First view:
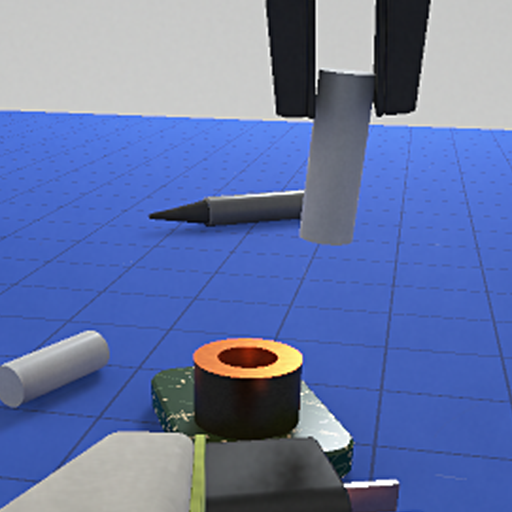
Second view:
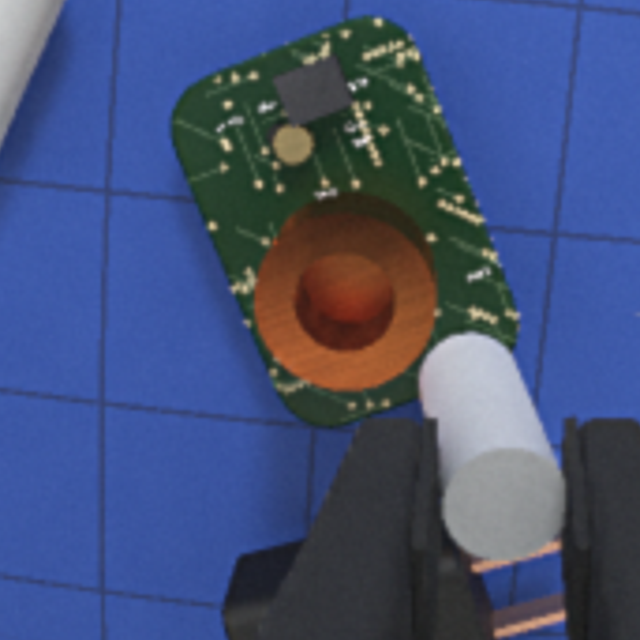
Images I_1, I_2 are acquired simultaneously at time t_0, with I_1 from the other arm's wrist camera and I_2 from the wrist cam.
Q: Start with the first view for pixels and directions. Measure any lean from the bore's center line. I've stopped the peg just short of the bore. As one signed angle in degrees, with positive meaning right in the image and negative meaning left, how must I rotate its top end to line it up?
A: -4.0°
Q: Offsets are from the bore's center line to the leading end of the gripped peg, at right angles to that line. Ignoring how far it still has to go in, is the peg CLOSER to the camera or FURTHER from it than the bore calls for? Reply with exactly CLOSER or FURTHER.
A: CLOSER
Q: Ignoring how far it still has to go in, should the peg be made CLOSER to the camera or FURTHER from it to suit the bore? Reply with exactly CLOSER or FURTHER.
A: FURTHER
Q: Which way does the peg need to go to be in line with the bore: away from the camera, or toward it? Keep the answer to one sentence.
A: It needs to go away from the camera.
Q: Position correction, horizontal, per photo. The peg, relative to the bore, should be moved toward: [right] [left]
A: Left
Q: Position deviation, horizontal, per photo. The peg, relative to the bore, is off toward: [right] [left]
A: Right
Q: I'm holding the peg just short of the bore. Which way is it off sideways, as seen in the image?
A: Right.
